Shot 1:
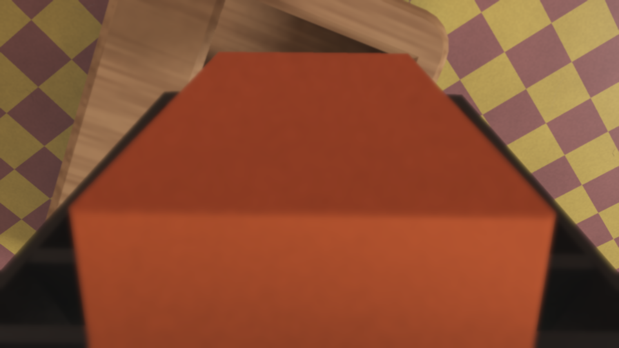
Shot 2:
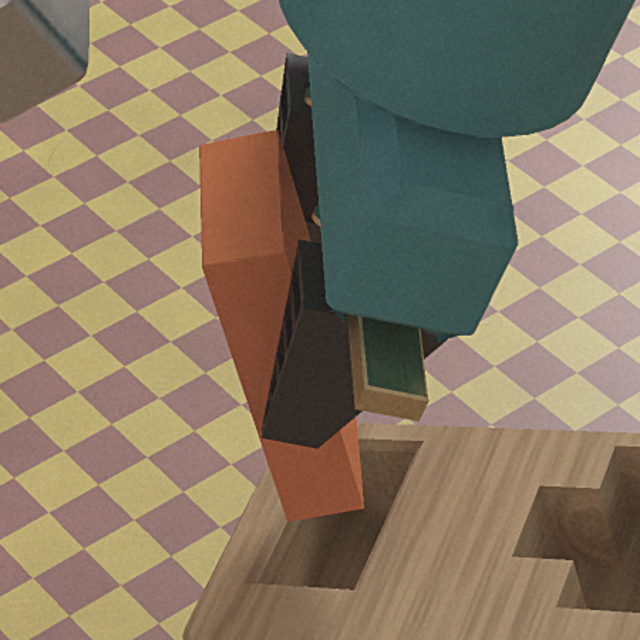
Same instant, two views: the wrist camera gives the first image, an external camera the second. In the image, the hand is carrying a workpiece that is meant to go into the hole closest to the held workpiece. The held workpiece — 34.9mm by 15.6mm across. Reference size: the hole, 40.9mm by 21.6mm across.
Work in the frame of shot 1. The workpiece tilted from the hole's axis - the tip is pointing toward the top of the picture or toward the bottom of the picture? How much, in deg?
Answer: 2° up
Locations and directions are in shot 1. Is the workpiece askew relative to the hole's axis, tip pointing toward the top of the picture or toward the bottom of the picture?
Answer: Up
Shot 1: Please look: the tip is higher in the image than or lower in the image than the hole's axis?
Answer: Lower
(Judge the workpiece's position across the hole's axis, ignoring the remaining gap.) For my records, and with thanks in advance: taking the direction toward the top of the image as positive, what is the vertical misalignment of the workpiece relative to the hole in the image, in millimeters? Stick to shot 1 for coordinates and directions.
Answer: -1.1 mm
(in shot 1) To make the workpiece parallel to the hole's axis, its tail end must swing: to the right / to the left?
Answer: Right
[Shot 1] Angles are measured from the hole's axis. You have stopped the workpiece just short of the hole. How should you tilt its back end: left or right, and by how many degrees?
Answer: Right, 7°
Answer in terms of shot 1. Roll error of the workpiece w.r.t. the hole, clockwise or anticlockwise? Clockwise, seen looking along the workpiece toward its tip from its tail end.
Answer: Anticlockwise
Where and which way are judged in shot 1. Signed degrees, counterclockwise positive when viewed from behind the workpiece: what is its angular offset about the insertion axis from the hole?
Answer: +21
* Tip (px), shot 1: (312, 93)
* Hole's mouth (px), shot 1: (303, 75)
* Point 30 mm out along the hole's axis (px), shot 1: (323, 102)
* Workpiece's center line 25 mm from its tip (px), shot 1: (312, 131)
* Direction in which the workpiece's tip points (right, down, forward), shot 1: [0.01, -0.35, 0.94]
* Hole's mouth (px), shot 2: (336, 510)
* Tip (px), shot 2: (321, 451)
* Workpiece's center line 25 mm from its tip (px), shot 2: (294, 367)
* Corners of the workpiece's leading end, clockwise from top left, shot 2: (281, 397), (353, 383), (364, 509), (287, 523)
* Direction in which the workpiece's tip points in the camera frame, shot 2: [0.23, 0.75, 0.62]
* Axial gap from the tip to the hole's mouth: 15.9 mm
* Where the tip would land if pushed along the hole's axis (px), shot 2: (341, 509)
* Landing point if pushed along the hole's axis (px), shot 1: (303, 80)
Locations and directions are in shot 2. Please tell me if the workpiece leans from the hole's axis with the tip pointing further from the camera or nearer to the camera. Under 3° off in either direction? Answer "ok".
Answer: Further
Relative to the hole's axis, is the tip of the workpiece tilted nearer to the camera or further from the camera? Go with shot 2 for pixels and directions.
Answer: Further
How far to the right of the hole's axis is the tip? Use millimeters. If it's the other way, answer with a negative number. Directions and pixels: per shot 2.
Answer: 1.1
